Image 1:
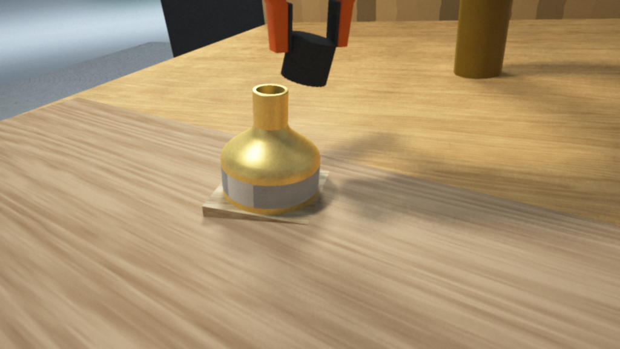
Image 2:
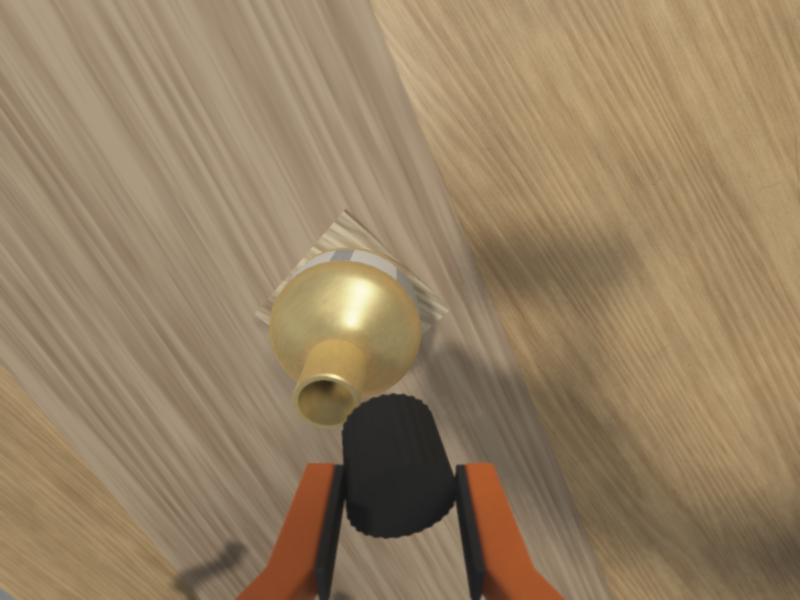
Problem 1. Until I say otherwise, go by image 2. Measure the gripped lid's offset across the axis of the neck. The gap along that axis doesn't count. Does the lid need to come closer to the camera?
Yes.
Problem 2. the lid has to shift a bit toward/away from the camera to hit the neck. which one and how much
toward, 1.2 mm
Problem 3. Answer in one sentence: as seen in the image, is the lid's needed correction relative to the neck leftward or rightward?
Its needed correction is leftward.
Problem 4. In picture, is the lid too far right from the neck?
Yes
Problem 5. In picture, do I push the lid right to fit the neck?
No
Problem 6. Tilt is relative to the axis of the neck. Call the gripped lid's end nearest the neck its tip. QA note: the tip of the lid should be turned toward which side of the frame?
Right
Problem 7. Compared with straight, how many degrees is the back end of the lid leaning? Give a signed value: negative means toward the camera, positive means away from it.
+3°
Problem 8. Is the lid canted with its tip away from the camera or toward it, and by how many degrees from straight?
Tip toward the camera, 3°
